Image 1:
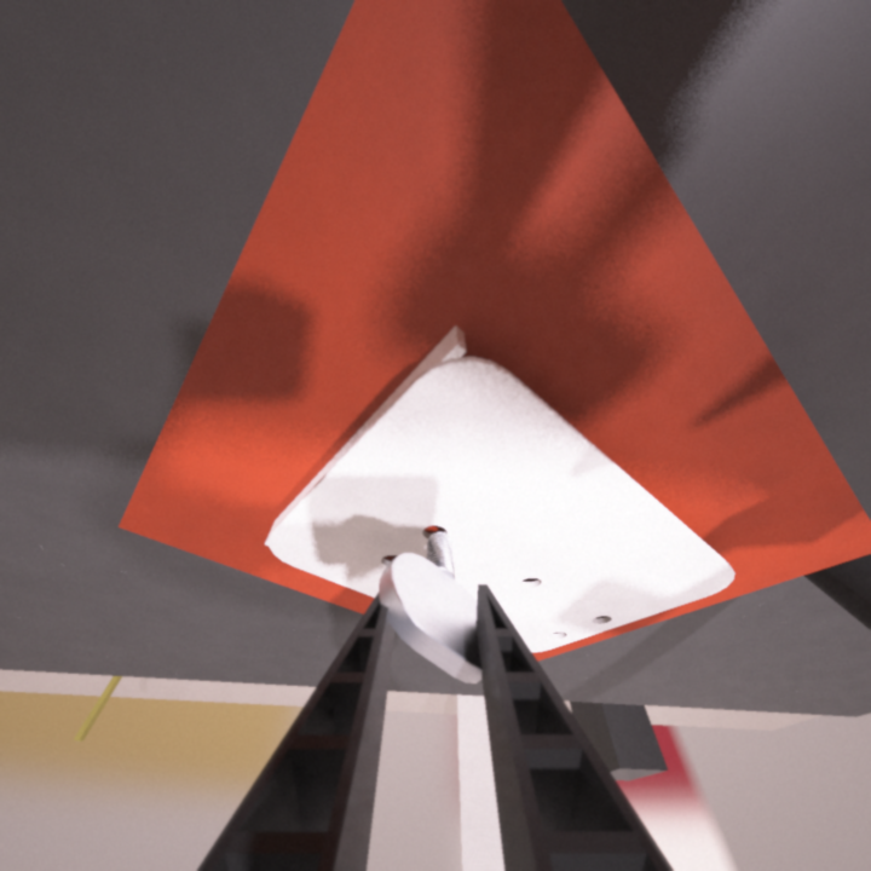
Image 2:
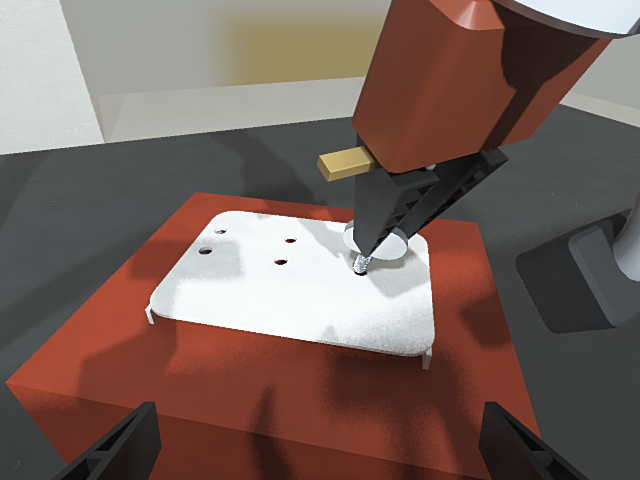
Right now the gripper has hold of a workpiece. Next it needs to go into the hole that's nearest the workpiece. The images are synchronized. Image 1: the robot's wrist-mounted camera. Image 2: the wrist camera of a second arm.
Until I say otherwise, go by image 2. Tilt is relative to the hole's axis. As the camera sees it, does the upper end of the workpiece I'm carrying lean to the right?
Yes

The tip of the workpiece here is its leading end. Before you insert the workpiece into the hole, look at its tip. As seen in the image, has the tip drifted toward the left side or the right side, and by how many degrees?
The left side, 14 degrees

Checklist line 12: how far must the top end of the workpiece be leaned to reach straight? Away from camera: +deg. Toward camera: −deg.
20°

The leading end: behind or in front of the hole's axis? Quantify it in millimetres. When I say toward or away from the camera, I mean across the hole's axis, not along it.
0.7 mm in front

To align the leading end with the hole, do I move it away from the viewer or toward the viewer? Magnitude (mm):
0.7 mm away

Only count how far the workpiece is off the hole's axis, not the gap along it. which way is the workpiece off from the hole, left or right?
left

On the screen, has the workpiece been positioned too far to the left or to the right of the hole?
It has been positioned too far to the left.
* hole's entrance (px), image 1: (435, 532)
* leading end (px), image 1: (439, 543)
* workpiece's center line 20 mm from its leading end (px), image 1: (440, 577)
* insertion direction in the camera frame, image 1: [0.01, -0.64, 0.77]
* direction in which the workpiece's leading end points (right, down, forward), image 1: [0.00, -0.27, 0.96]
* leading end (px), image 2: (358, 267)
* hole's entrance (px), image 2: (360, 271)
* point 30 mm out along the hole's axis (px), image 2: (364, 236)
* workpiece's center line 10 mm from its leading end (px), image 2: (362, 260)
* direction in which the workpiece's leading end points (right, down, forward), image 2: [-0.21, 0.54, 0.81]
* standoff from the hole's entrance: 4.2 mm
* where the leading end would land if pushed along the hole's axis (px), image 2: (358, 271)
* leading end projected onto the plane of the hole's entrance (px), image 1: (439, 533)
